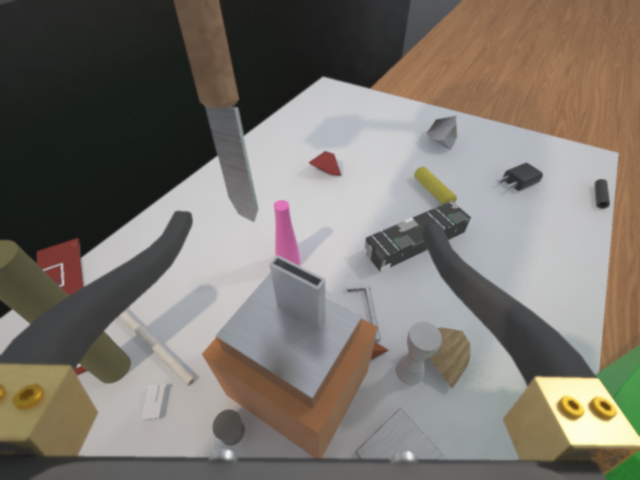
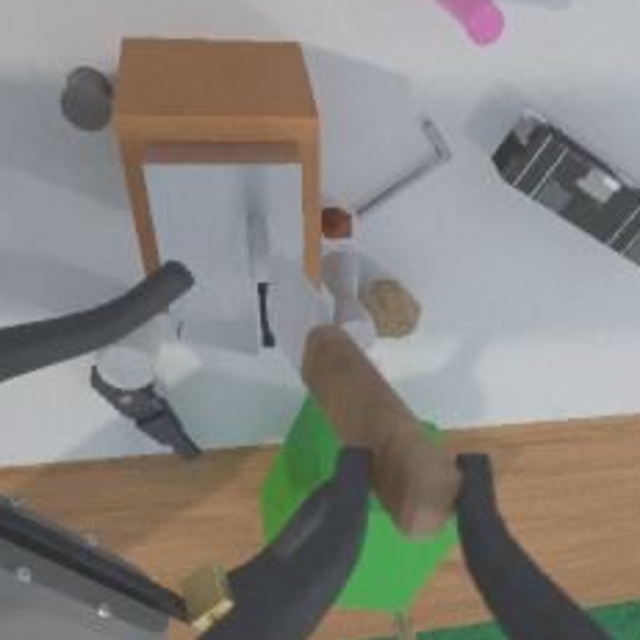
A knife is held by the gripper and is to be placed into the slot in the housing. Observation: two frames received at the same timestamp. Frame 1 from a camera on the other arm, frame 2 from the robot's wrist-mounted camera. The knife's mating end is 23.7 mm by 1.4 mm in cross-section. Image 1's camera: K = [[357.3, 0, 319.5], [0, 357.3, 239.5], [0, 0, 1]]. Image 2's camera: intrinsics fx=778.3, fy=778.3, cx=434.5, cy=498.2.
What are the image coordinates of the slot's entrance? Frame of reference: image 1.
(296, 271)
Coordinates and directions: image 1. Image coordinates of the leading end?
(246, 218)
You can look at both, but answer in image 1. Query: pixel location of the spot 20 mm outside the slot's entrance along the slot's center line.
(294, 245)
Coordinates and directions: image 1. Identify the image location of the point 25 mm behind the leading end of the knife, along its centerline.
(235, 168)
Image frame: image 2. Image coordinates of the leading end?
(269, 280)
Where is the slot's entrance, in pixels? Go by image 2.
(266, 316)
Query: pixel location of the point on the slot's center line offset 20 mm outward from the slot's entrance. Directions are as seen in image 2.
(271, 352)
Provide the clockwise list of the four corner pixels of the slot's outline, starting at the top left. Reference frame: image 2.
(257, 283), (271, 282), (275, 347), (262, 347)
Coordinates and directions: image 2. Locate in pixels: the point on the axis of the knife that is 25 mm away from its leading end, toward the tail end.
(292, 312)
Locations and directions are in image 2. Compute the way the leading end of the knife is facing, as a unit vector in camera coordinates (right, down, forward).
[-0.41, -0.56, 0.72]
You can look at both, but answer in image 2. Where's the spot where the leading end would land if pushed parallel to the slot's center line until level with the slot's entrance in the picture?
(264, 241)
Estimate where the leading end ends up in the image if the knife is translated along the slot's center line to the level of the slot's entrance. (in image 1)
(253, 247)
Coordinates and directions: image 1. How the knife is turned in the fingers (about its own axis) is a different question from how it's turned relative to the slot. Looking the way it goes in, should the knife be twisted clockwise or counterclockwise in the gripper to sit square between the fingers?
It should be twisted counterclockwise in the gripper.
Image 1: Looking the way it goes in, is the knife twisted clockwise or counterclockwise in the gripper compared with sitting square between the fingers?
It's twisted clockwise in the gripper.
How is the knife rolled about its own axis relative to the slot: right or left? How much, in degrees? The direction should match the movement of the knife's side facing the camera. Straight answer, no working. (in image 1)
Left, 13°
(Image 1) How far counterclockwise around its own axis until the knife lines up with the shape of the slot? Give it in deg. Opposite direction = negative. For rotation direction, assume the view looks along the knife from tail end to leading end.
+13
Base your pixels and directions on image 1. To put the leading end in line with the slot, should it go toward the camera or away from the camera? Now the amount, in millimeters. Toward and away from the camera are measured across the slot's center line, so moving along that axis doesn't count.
Toward, 20.6 mm
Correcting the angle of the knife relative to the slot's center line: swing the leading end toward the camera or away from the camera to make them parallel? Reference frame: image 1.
Away
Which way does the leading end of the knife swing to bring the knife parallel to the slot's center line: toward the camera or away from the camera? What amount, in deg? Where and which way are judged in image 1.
Away, 17°
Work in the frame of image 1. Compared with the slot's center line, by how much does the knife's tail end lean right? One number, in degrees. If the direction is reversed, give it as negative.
-1
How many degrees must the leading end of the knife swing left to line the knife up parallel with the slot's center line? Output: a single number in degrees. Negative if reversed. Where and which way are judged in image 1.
+1
